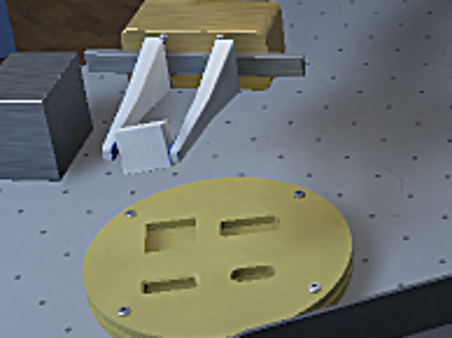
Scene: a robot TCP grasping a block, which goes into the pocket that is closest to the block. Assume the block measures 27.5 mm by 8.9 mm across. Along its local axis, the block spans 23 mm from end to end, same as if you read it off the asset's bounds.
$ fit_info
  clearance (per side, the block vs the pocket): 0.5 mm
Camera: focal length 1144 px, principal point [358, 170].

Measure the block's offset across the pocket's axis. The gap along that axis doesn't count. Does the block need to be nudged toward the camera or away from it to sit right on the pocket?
Toward it
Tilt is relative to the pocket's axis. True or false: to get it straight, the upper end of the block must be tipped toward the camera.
True
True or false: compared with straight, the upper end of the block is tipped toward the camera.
False
